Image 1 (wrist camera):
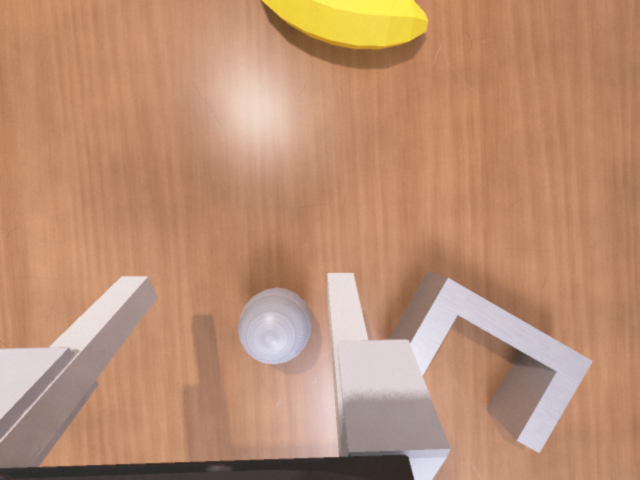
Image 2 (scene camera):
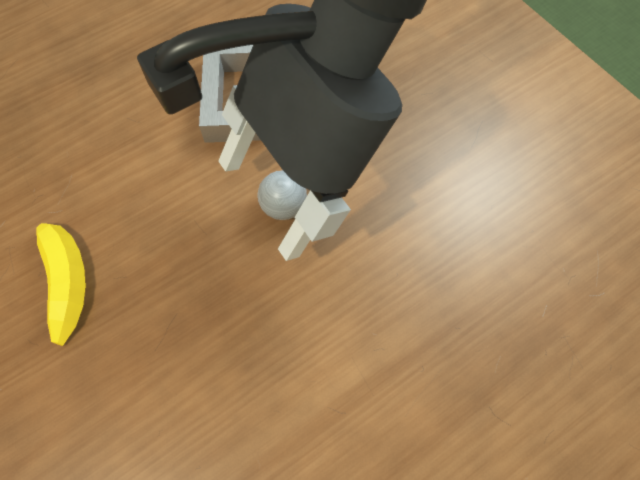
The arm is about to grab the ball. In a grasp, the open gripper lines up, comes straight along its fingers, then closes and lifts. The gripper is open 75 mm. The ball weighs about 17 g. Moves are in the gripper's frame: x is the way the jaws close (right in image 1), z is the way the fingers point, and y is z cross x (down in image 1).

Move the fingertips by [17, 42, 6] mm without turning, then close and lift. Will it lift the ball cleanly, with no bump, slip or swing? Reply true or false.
true

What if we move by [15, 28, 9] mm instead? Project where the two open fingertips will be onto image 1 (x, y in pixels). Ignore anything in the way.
[210, 314] and [353, 312]

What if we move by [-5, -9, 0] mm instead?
[133, 269] and [315, 267]

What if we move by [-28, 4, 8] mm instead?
[105, 281] and [267, 278]

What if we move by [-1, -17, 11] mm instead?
[152, 239] and [325, 237]

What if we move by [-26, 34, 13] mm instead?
[140, 317] and [278, 315]

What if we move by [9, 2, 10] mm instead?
[186, 274] and [345, 271]
